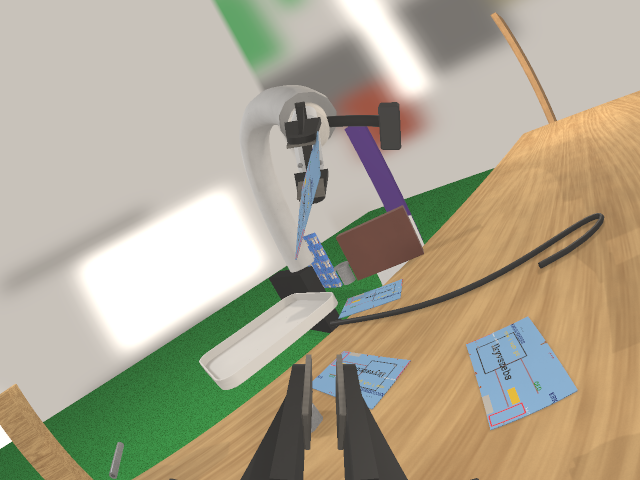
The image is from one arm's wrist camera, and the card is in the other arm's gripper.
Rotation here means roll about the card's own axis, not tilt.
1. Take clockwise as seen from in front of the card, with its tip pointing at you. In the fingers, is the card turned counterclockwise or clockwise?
clockwise
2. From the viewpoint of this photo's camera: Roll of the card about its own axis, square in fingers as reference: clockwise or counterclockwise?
clockwise
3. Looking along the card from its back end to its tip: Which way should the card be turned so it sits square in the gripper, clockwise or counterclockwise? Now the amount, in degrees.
clockwise, 23°
